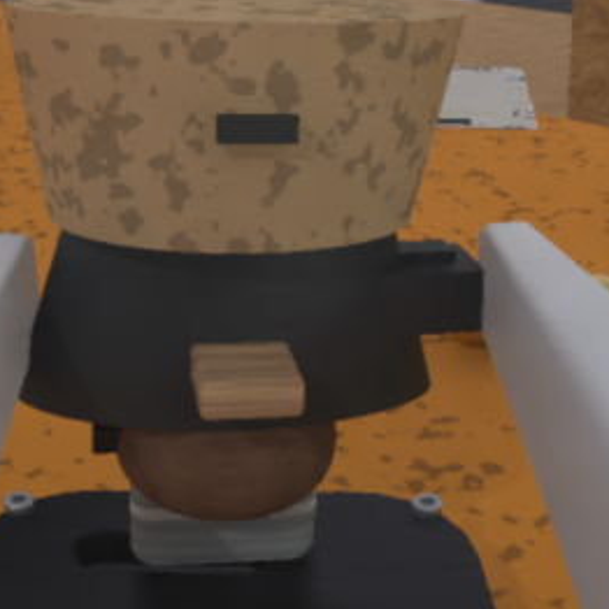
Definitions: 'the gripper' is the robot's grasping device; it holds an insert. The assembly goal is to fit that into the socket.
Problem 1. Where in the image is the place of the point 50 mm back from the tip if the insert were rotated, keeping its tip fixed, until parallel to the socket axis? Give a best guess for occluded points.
(218, 212)

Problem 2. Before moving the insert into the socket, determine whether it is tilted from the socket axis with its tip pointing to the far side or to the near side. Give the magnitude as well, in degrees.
Near side, 4°

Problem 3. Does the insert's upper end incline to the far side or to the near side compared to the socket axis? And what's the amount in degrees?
Far side, 4°

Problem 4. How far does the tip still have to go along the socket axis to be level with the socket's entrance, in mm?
0.7 mm

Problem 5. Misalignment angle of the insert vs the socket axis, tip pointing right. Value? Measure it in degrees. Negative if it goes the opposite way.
-2

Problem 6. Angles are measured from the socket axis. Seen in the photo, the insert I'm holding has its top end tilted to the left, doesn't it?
No

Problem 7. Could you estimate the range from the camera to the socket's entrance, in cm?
15.4 cm

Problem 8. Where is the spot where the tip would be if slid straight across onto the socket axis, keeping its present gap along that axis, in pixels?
(170, 547)

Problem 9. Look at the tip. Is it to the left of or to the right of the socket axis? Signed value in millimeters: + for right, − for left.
7.1

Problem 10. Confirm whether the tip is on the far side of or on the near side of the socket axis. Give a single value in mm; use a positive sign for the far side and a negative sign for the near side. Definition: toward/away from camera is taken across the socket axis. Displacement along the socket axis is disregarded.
-1.0

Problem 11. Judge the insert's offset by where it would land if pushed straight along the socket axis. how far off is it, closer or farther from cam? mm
closer, 1.0 mm

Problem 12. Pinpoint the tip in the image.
(222, 550)

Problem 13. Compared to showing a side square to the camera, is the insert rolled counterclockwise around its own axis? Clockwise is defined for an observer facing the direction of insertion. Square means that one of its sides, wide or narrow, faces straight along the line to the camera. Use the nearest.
Yes

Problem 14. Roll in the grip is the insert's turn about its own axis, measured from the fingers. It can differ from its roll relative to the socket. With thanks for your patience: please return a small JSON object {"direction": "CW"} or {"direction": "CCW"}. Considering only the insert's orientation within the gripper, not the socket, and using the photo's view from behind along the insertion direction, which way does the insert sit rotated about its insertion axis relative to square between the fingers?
{"direction": "CCW"}

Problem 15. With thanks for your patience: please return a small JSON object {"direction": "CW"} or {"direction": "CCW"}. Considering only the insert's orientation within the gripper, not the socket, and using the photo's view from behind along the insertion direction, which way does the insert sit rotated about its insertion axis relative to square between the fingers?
{"direction": "CCW"}

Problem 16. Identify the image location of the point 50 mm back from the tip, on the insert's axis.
(231, 203)

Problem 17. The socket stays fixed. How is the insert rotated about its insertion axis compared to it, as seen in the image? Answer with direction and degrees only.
counterclockwise 8 degrees

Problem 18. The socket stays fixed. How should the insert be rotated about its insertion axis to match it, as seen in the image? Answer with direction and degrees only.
clockwise 8 degrees

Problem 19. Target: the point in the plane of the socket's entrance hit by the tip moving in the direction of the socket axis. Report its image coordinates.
(222, 554)

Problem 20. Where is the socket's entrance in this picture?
(170, 551)
